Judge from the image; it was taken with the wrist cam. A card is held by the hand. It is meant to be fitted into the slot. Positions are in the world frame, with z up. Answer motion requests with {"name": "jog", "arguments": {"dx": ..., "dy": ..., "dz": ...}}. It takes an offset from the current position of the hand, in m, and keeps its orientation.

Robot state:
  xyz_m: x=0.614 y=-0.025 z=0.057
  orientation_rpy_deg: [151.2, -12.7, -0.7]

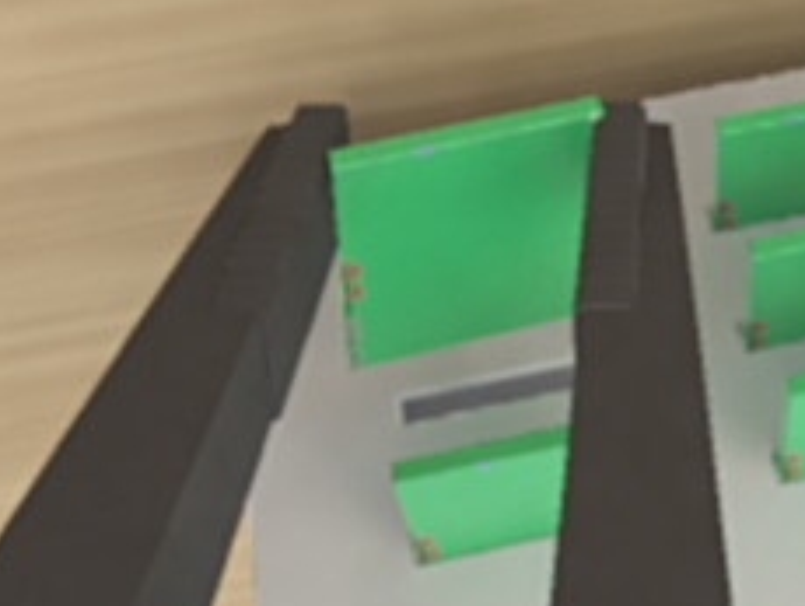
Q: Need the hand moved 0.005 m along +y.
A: {"name": "jog", "arguments": {"dx": 0.000, "dy": 0.005, "dz": 0.000}}

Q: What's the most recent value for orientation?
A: [151.2, -12.7, -0.7]
